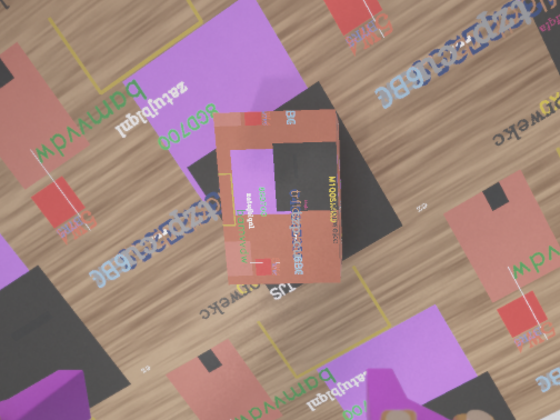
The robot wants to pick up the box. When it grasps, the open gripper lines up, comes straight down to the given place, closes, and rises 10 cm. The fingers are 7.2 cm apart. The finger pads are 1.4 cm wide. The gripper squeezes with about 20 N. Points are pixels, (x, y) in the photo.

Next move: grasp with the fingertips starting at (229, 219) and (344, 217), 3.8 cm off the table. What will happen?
It's held firmly, and lifts cleanly.
